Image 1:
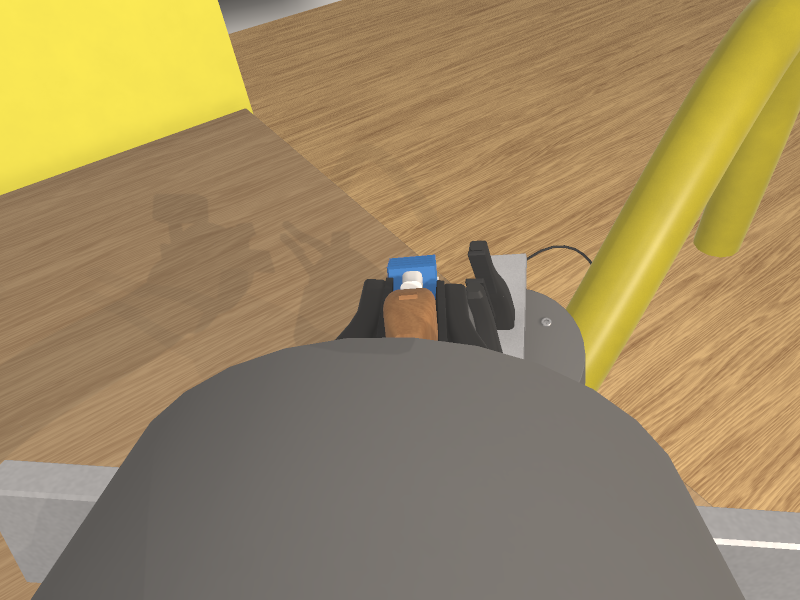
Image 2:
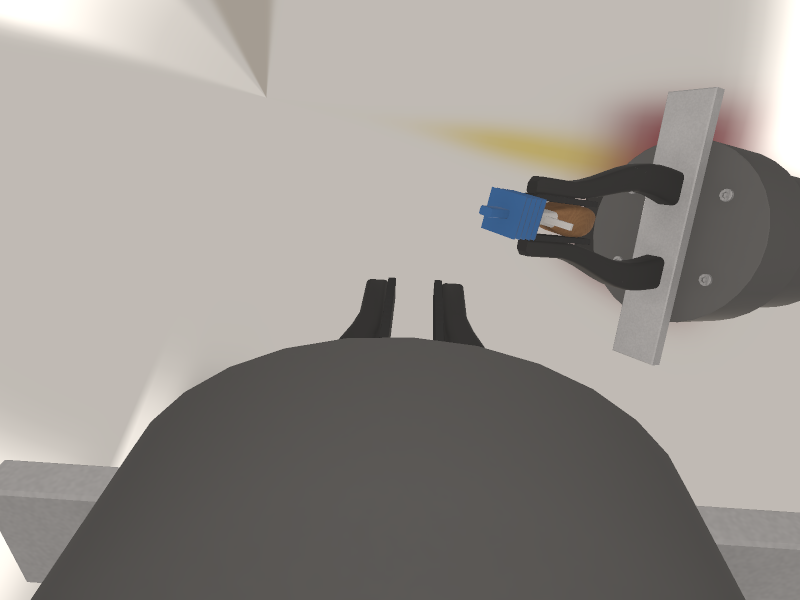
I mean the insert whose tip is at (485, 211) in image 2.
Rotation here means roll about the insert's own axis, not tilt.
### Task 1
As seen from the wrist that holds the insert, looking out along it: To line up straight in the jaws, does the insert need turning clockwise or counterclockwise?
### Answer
Clockwise
